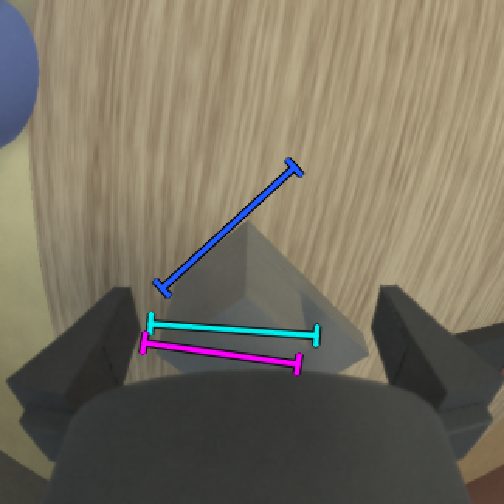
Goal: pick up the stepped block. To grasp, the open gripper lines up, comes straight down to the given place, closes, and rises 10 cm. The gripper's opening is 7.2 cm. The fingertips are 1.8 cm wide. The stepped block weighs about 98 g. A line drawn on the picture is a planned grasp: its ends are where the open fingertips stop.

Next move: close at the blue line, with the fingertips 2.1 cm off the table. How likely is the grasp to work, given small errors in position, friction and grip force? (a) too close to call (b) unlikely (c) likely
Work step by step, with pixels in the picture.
Open fingertips: [162, 288] and [294, 167]
Way in: a finger hits the stepped block at [160, 349].
Answer: b
